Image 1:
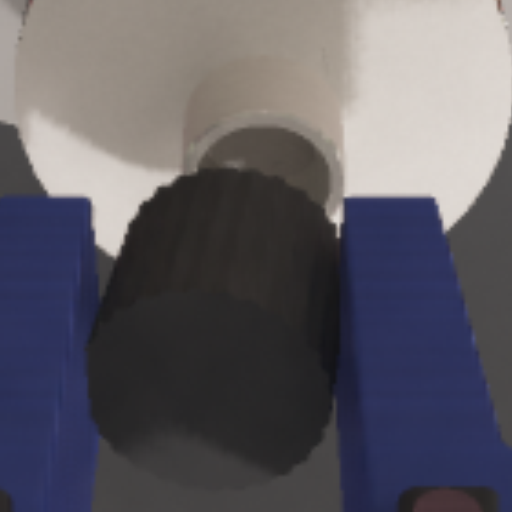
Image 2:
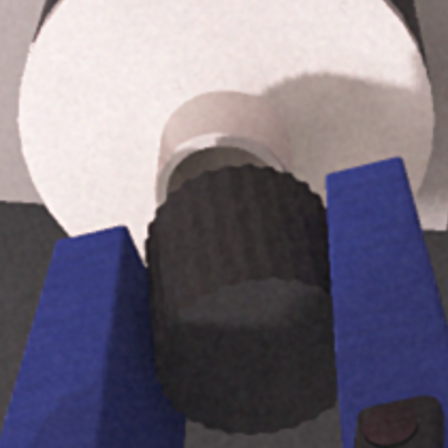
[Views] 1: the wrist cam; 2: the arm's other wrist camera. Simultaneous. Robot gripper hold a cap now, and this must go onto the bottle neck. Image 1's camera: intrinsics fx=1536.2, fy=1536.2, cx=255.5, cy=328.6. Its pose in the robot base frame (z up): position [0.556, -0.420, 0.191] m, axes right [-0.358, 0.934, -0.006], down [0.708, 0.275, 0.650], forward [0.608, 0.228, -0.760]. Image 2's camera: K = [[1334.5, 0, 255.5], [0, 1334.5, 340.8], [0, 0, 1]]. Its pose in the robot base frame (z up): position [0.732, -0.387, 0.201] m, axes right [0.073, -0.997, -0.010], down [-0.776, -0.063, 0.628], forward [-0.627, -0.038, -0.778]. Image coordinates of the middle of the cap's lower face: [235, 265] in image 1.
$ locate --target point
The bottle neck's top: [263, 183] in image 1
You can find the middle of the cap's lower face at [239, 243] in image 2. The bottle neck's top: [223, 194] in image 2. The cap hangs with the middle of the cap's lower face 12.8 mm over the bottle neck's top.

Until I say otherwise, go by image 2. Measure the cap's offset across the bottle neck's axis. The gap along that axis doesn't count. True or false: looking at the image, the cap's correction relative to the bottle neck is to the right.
False

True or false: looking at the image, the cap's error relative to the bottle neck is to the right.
True

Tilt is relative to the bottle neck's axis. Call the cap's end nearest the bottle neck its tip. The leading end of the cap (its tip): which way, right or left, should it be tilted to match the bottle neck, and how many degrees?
Right, 8°

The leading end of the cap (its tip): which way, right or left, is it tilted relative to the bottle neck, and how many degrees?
Left, 8°

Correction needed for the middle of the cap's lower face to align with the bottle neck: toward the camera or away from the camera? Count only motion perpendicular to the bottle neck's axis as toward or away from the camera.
away
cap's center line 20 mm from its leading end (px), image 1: [205, 392]
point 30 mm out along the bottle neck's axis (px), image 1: [262, 379]
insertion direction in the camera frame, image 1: [0.01, -0.65, 0.76]
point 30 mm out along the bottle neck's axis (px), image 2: [214, 347]
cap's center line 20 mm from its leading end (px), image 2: [260, 358]
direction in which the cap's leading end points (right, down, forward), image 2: [-0.12, -0.66, 0.74]
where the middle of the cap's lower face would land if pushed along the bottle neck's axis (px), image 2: [241, 184]
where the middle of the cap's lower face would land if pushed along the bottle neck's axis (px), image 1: [237, 189]
